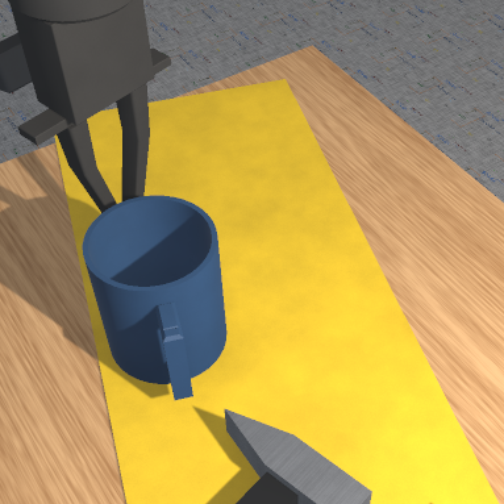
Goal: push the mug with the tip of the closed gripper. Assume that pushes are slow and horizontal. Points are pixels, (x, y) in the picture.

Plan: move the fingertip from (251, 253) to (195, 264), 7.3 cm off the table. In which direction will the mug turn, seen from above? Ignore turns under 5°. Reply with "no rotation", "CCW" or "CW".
no rotation
